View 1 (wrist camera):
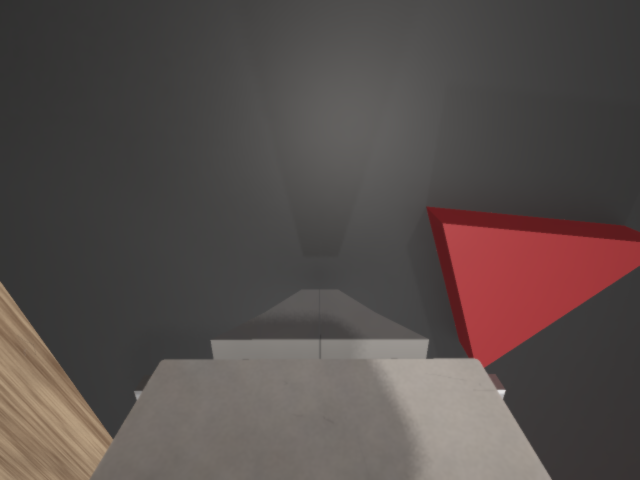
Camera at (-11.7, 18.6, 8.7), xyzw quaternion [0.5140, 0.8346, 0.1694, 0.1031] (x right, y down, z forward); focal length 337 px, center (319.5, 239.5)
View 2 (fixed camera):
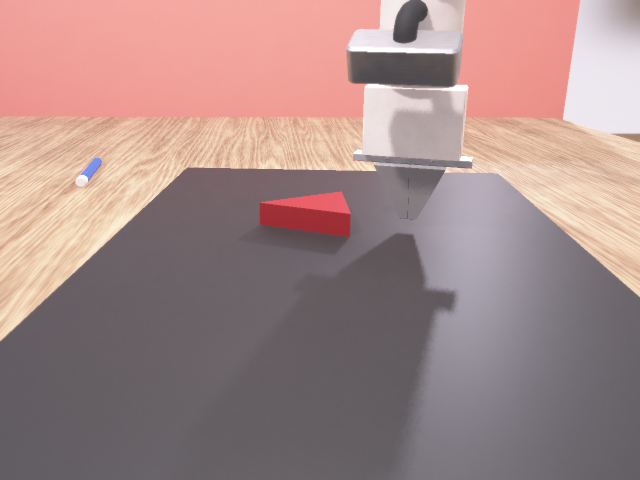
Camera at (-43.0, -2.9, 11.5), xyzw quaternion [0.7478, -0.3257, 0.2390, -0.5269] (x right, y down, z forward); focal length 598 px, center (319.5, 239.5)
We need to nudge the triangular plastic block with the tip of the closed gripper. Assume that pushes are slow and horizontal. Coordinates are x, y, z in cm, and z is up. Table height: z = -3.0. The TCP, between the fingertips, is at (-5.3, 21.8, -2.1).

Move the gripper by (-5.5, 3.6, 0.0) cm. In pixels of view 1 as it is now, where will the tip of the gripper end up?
(485, 219)

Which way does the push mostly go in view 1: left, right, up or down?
right

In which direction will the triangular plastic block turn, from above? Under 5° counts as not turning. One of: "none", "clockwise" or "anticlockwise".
clockwise
